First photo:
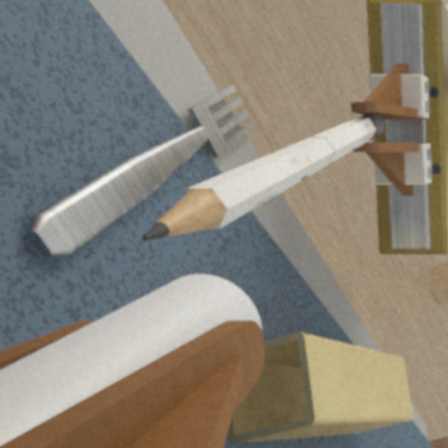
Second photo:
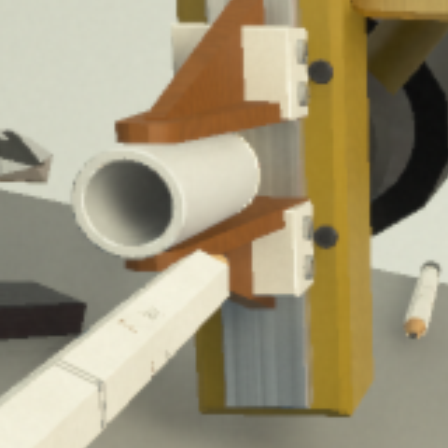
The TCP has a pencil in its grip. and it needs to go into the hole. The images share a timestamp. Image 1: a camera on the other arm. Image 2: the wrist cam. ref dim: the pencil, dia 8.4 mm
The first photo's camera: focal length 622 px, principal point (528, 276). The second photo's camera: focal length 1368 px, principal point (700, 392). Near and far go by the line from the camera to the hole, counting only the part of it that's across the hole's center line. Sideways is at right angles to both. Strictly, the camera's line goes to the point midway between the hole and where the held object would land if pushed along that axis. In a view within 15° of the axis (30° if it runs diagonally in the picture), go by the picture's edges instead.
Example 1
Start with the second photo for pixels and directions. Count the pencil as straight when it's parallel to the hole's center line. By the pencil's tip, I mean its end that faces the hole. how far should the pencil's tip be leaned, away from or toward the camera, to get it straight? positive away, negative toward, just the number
-4°
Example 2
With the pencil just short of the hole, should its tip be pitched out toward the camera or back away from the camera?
Out toward the camera
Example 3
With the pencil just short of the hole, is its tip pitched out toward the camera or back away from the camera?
Back away from the camera
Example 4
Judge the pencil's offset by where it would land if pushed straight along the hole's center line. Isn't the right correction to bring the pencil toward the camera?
No
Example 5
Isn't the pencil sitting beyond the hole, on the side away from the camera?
No
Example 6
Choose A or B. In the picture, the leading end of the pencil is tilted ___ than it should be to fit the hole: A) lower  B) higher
B
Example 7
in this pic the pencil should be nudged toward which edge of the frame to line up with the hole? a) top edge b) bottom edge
a
